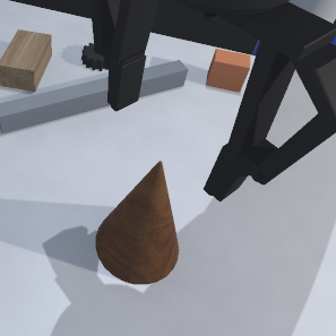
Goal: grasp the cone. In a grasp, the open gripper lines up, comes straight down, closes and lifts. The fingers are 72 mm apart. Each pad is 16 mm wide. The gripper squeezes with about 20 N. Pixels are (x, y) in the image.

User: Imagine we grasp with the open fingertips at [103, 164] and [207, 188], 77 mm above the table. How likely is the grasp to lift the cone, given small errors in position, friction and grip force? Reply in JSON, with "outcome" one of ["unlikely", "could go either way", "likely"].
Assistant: {"outcome": "could go either way"}
